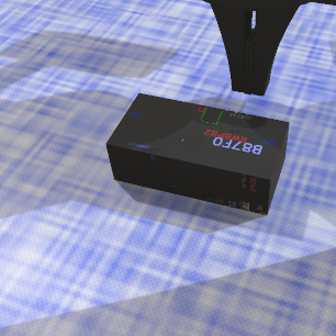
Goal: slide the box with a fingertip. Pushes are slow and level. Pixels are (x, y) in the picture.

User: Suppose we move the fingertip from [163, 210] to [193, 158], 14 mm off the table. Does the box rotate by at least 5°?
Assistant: No

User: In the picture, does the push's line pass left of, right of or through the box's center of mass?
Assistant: Through it

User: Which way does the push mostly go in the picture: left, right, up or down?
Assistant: up
